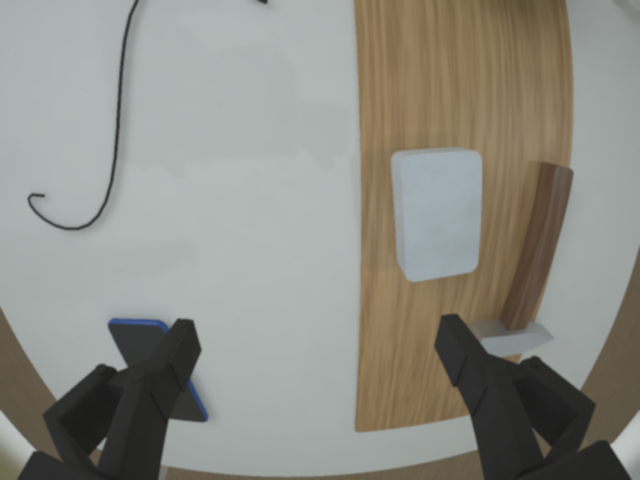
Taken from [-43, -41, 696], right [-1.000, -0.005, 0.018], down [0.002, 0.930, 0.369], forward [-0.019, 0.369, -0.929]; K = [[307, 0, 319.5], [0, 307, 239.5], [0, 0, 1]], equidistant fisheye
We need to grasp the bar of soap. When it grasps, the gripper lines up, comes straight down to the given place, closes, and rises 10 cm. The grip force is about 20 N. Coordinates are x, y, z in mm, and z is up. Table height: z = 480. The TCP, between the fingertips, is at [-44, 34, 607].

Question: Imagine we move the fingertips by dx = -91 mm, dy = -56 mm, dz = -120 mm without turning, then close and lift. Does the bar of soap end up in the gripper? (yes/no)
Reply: yes
